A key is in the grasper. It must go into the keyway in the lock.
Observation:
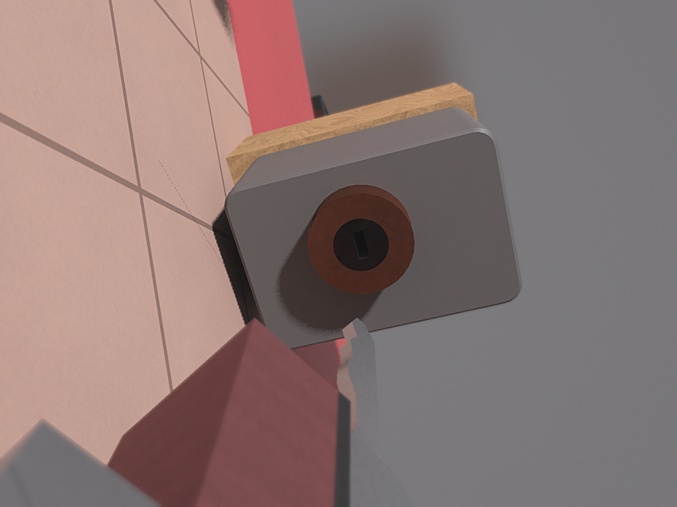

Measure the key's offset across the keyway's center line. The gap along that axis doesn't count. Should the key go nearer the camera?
Yes

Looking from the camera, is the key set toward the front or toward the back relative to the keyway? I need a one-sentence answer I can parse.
It is set toward the back.

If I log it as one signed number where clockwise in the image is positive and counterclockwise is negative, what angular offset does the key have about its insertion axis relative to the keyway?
-29°

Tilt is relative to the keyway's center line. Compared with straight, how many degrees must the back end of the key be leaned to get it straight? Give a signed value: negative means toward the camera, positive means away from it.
-2°

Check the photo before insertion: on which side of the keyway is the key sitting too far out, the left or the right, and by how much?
The left, 1 mm

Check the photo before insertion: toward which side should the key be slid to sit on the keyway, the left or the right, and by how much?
The right, 1 mm
